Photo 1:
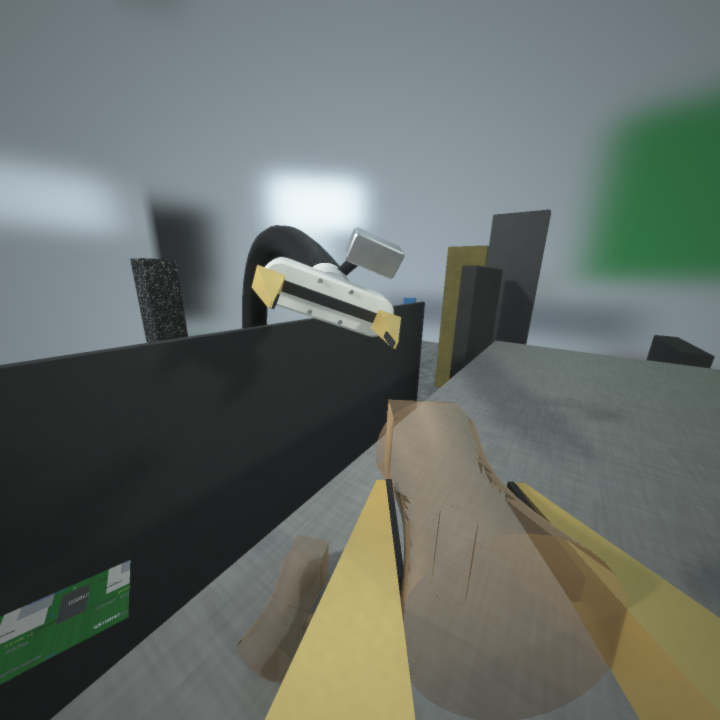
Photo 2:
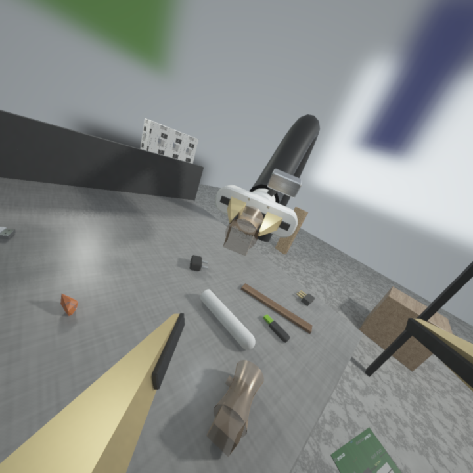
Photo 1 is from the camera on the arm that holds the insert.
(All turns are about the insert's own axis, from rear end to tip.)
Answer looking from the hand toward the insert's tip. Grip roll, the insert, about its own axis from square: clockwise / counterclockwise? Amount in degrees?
2° clockwise
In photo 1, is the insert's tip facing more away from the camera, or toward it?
away
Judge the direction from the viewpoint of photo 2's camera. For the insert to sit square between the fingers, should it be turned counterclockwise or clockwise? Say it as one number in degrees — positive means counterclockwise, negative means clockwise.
-2
